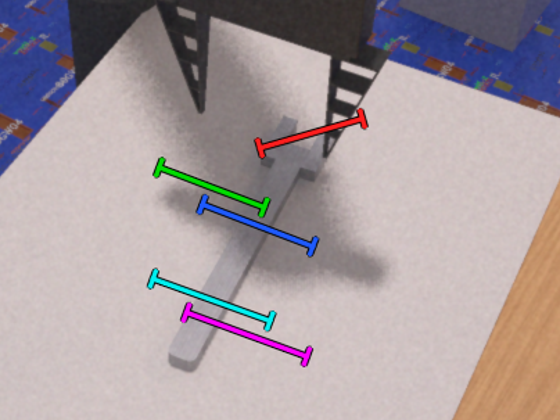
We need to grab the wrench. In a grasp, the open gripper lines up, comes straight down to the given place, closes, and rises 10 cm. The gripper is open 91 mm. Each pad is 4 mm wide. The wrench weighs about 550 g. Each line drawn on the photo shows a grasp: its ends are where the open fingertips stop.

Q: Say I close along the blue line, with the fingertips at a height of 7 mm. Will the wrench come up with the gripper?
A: Yes.
